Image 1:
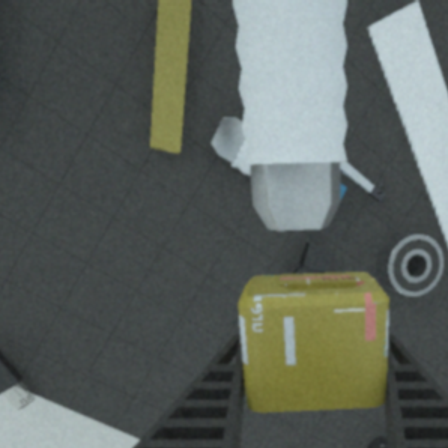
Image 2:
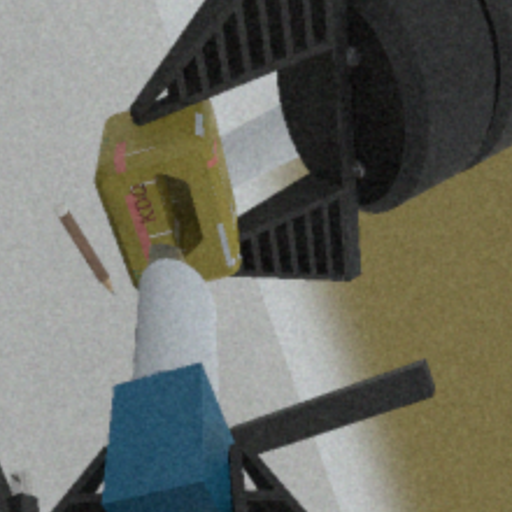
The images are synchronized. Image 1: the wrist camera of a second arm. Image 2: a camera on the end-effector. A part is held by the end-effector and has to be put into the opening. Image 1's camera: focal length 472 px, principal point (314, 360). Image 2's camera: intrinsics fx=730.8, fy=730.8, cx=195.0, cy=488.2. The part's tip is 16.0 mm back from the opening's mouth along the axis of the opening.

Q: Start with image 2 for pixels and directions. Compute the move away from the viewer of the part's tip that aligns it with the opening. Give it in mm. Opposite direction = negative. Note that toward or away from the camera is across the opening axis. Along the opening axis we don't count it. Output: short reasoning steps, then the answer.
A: Image 2: tip at (178, 268), opening at (181, 215)
Image 1: tip at (298, 228), opening at (322, 285)
Let g be the gap along the axis, d the offset away from image 2's camera, and s the offset to the right in image 2
s ≈ -0.7 mm
In image 2 it looks 13.6 mm out along the axis: 0.47 g + 0.88 d = 13.6
In image 1 it looks 16.1 mm out along the axis: 0.98 g + 0.05 d - 0.21 s = 16.1
Solving: g = 15.9 mm, d = 6.9 mm
Answer: -6.9

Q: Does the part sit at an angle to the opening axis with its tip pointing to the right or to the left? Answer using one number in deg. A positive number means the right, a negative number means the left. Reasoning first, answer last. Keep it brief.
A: Tip at (178, 268)
50 mm back along its center line: (176, 391)
If it were straight, that would be at (176, 391)
The difference has a component of 0.0 px to the right
At about 4.45 px/mm, that's 0.0 / 4.45 = 0.0 mm
Its back end leans asin(0.0 / 50) = 0° that way
Answer: 0
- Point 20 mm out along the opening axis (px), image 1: (321, 214)
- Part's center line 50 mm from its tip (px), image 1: (290, 17)
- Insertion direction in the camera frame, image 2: [-0.01, -0.75, 0.66]
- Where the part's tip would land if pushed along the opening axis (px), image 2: (178, 237)
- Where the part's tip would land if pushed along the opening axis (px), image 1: (300, 284)
